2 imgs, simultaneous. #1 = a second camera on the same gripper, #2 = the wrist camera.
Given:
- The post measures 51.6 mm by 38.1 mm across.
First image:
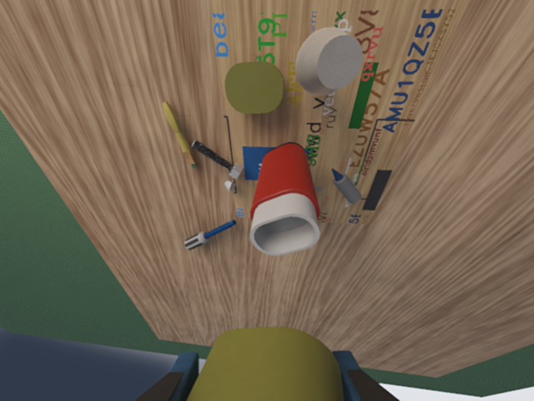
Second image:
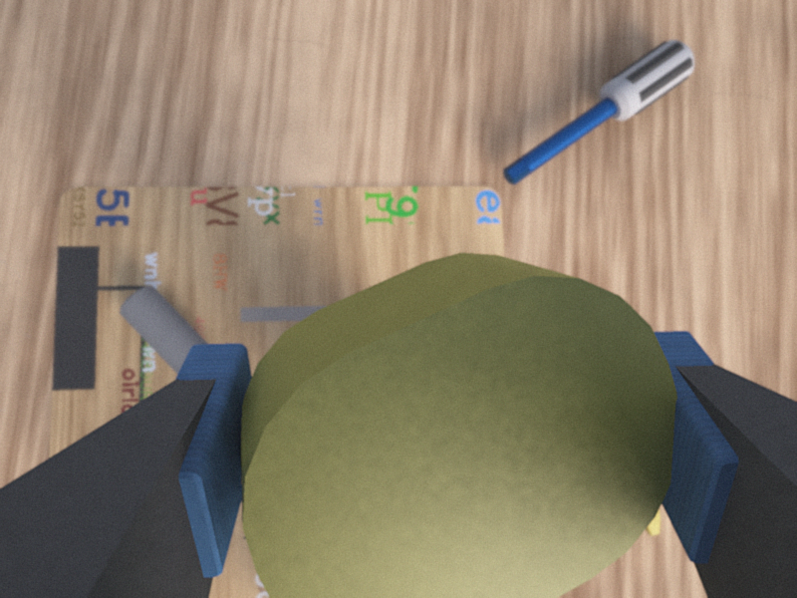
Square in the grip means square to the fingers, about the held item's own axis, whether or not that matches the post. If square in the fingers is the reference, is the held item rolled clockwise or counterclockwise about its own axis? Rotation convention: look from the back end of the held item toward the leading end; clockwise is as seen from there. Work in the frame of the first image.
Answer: Counterclockwise
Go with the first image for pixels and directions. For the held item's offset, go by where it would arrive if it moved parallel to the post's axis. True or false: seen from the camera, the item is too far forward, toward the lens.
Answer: False
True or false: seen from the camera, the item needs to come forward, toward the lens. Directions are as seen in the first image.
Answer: True
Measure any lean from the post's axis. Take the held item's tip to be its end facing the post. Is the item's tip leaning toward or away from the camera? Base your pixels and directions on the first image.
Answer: It's leaning away from the camera.
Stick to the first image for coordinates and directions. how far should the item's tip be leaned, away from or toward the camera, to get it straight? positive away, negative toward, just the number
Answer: -18°
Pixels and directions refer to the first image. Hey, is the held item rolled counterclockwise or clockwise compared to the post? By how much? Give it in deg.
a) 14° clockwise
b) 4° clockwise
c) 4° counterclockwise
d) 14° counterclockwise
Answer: b
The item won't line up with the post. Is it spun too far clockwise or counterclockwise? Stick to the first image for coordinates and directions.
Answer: It's spun 4° too far clockwise.
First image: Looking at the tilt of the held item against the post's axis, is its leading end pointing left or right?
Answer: Right
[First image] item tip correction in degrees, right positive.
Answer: -8
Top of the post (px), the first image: (283, 236)
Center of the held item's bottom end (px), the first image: (272, 364)
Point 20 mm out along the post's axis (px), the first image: (283, 259)
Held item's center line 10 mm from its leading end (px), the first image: (267, 393)
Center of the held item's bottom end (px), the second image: (421, 406)
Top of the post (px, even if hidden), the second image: (372, 405)
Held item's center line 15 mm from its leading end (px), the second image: (453, 443)
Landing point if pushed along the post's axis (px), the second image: (387, 395)
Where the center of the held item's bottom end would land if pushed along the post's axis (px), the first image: (278, 238)
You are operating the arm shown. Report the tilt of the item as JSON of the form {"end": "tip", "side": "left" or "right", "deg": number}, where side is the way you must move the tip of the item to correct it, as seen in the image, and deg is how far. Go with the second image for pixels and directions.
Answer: {"end": "tip", "side": "right", "deg": 9}
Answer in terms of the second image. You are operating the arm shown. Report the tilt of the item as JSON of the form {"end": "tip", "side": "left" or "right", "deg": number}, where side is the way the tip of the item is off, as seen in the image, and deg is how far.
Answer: {"end": "tip", "side": "left", "deg": 9}
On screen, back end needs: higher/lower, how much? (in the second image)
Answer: Higher, 17°
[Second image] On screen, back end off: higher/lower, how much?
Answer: Lower, 17°
